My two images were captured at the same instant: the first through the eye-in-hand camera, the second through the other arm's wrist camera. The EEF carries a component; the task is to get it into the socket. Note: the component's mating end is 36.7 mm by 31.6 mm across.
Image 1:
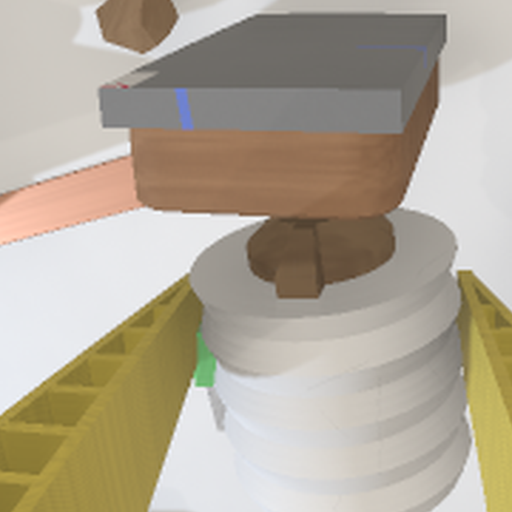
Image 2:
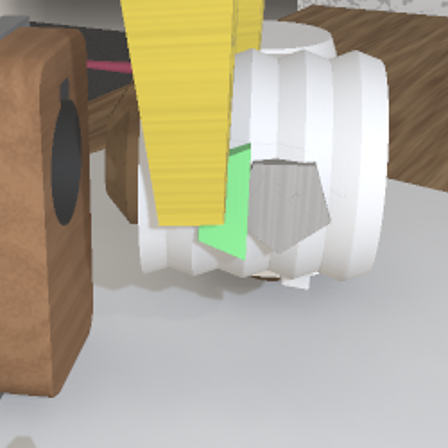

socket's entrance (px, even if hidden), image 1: (291, 163)
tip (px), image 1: (315, 208)
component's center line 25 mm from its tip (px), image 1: (331, 313)
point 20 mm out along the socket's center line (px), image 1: (296, 252)
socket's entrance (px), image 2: (67, 163)
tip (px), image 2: (108, 161)
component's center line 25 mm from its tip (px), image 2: (205, 164)
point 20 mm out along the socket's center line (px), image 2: (143, 167)
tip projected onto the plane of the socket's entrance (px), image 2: (71, 159)
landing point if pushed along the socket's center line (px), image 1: (313, 163)
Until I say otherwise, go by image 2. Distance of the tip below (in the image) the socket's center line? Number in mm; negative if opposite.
-0.9
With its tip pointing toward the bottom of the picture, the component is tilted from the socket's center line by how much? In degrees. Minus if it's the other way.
1.6
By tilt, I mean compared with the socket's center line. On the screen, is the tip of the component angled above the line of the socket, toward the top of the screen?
No
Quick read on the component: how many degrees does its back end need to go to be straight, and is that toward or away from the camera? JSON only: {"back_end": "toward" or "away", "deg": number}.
{"back_end": "toward", "deg": 5.0}
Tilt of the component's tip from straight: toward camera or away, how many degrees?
Toward, 5.0°
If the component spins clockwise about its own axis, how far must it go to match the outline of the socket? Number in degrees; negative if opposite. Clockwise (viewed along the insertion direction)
0.2
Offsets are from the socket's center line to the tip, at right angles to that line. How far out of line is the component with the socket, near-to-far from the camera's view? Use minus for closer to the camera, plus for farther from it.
+4.5 mm
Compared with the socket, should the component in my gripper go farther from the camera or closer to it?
It should go closer to the camera.
